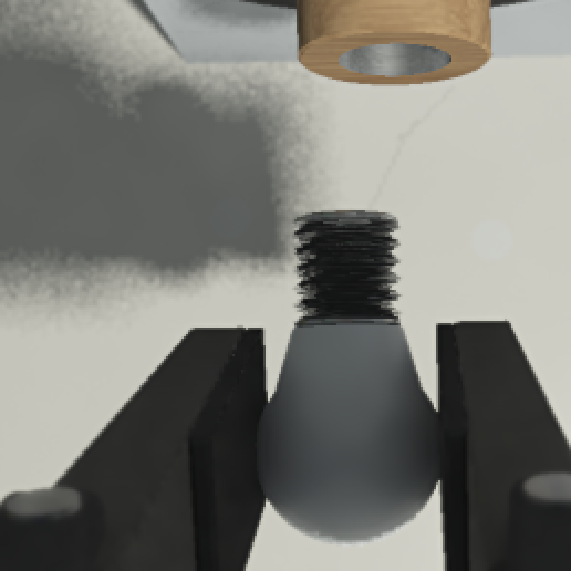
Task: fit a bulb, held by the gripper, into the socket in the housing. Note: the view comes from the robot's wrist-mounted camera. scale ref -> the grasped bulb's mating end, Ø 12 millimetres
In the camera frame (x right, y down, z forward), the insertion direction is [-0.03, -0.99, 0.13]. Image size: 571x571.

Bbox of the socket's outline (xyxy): [338, 43, 451, 75]
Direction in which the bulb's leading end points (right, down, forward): [-0.03, -0.99, 0.13]
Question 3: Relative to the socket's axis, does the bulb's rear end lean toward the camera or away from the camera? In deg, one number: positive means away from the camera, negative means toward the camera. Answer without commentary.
0
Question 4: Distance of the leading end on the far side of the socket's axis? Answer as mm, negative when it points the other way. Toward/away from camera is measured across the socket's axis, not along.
-2.0
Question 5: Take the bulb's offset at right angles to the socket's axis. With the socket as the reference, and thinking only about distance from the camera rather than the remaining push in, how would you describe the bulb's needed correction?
Further from the camera
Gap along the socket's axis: 18.3 mm
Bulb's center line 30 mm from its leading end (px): (350, 497)
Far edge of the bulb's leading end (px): (347, 226)
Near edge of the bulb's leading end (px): (344, 209)
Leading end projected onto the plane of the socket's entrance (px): (343, 55)
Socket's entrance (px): (394, 60)
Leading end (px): (346, 218)
